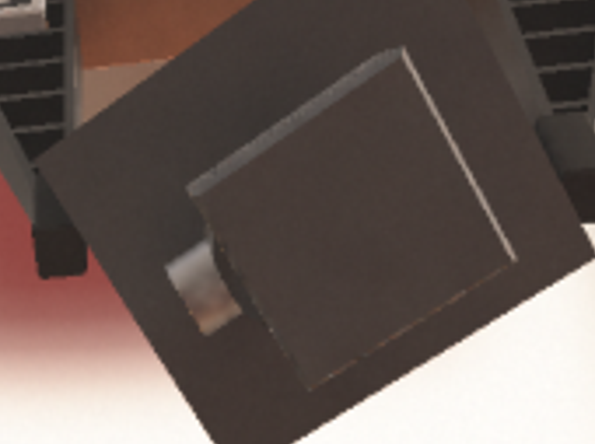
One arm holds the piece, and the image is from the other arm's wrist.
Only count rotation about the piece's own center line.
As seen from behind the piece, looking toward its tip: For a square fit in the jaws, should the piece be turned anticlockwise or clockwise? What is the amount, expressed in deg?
28 deg anticlockwise
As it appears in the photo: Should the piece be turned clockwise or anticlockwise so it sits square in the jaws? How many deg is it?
28 deg clockwise
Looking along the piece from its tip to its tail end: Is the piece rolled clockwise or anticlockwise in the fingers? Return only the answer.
Anticlockwise
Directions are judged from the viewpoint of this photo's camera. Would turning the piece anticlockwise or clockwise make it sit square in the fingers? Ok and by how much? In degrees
28 deg clockwise
